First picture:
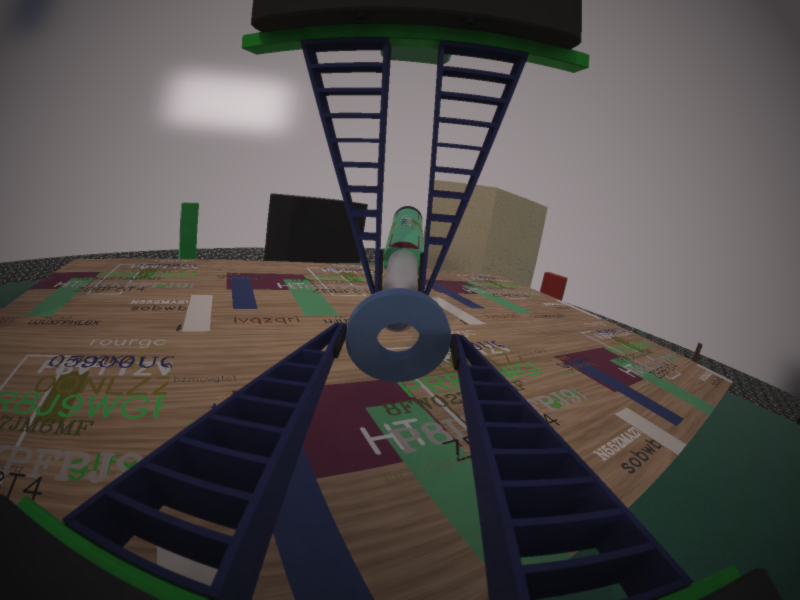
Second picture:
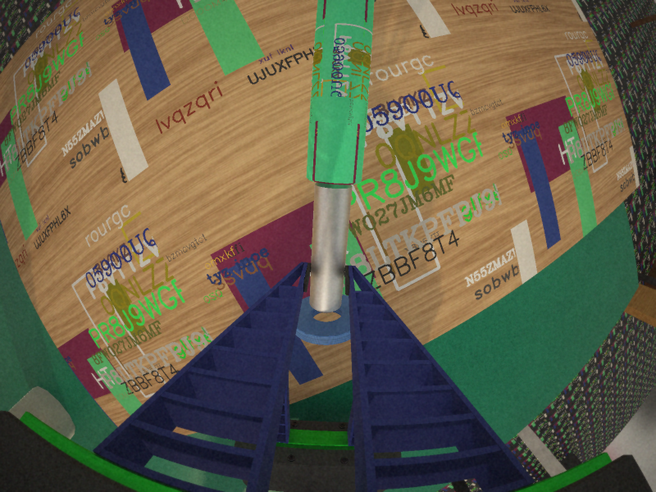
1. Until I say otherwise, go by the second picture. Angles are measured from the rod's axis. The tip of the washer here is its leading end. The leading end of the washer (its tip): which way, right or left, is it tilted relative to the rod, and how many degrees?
Left, 5.8°
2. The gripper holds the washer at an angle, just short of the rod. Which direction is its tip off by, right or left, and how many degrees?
Left, 5.8 degrees
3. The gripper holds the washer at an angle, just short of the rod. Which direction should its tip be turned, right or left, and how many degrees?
Right, 5.8 degrees
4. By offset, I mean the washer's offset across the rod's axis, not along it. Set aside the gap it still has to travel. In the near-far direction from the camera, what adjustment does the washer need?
Move it nearer the camera.
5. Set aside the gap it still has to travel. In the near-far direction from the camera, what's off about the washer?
It's too far from the camera.
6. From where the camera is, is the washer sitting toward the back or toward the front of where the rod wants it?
back
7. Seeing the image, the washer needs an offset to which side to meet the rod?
The left
